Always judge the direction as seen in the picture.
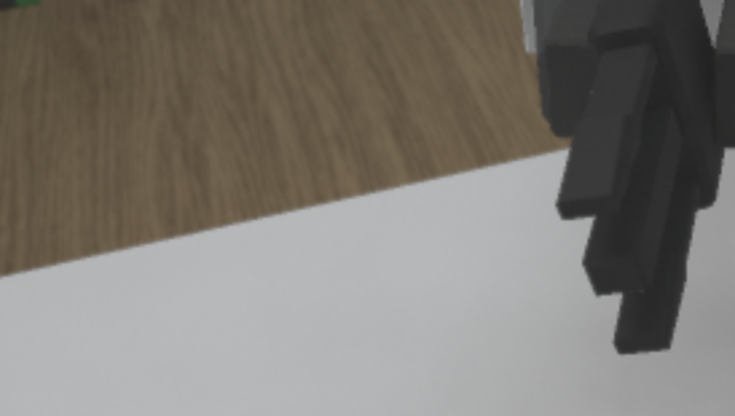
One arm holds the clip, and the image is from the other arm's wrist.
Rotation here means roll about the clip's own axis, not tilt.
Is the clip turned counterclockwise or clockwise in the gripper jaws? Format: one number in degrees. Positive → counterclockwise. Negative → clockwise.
15
